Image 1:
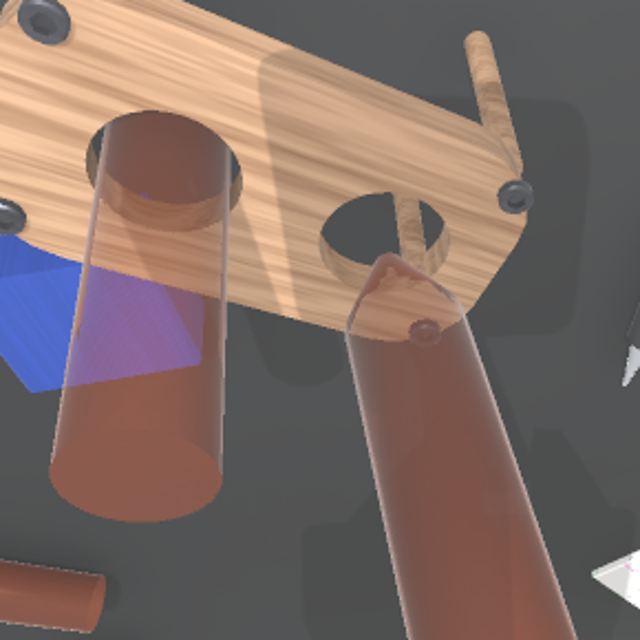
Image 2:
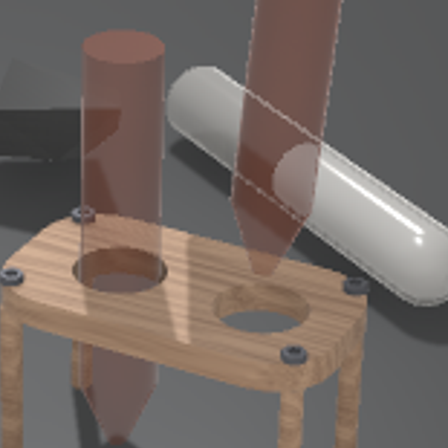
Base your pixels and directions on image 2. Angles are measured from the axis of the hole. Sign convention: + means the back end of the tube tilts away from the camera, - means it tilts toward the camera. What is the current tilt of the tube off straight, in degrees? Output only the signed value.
+6

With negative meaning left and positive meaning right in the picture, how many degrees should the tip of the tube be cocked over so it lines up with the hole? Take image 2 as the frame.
5°

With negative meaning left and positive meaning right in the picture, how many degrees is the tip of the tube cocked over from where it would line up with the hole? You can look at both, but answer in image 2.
-5°

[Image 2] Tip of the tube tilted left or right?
Left

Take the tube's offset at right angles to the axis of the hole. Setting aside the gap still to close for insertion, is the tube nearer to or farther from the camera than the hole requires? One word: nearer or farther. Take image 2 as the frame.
farther

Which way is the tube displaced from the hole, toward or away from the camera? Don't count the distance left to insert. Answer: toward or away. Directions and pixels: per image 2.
away
